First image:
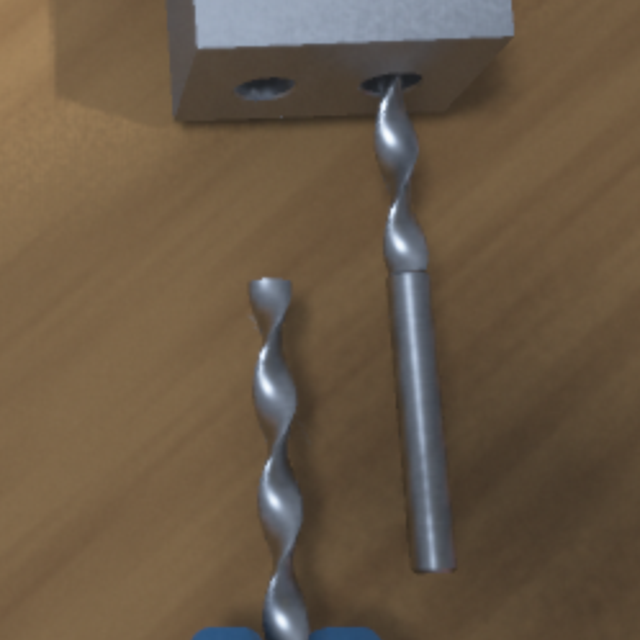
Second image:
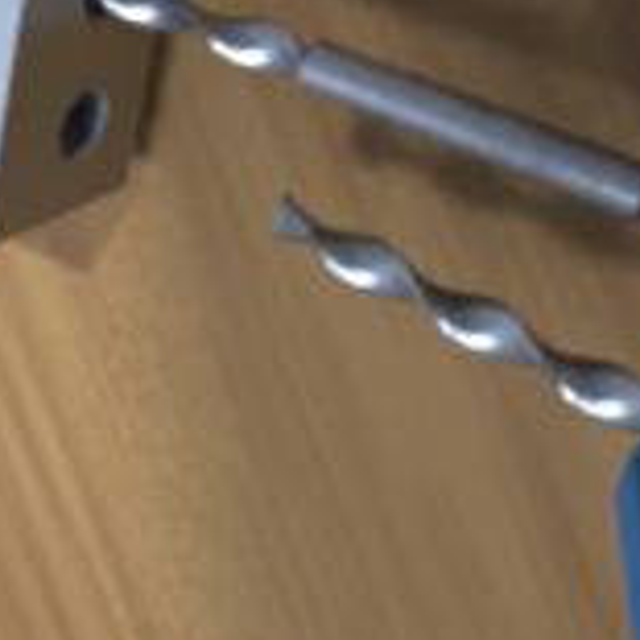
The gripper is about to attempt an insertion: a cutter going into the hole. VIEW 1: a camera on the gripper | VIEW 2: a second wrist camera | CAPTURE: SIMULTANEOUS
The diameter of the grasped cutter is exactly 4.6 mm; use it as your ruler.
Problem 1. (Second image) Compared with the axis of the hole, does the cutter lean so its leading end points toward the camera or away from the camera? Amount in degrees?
4° away
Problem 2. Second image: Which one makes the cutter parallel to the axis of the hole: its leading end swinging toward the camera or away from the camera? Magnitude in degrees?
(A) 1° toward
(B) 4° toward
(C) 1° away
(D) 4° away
B
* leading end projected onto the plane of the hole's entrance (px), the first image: (256, 92)
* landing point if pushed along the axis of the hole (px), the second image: (87, 131)
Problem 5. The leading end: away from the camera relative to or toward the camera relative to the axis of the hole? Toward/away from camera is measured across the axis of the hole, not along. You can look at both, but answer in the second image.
away
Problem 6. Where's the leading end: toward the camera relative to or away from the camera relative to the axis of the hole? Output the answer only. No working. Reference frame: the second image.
away
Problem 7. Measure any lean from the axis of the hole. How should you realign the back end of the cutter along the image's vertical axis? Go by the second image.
Tilt it up
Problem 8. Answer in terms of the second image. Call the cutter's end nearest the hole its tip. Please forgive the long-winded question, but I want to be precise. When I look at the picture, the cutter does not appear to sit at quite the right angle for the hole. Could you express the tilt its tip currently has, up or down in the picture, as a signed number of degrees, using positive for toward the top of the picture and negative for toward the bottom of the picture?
+4°
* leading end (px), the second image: (281, 215)
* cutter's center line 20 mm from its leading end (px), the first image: (278, 468)
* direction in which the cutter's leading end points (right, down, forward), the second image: [-0.82, -0.37, 0.44]
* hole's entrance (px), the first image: (265, 89)
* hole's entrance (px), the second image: (83, 125)
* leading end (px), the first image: (269, 282)
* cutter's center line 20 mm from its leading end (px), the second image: (473, 319)
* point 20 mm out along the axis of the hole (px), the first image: (278, 269)
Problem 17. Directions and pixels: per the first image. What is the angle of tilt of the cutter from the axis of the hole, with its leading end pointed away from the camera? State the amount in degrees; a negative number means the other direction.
6
